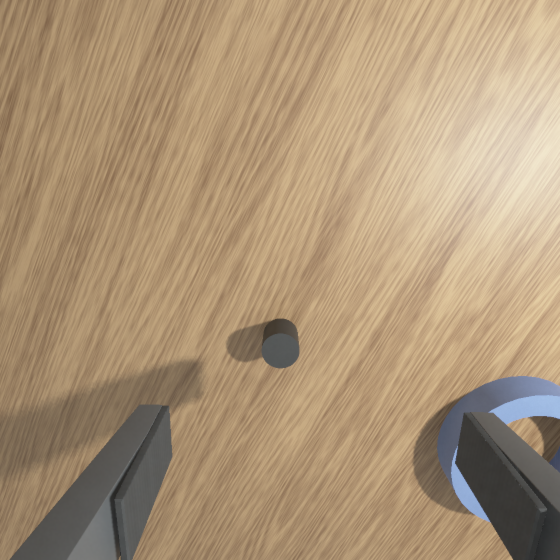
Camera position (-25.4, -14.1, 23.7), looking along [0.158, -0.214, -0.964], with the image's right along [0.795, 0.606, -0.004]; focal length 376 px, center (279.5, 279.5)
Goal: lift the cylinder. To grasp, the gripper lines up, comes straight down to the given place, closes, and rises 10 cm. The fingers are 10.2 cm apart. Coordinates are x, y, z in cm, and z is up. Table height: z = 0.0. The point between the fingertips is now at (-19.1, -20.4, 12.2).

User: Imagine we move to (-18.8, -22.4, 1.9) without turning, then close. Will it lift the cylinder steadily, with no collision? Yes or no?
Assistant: Yes

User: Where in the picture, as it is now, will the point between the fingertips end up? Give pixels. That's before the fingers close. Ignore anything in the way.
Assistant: (285, 350)

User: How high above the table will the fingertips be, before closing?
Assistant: 1.9 cm

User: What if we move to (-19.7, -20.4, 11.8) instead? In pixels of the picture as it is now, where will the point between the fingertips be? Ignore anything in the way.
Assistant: (300, 417)
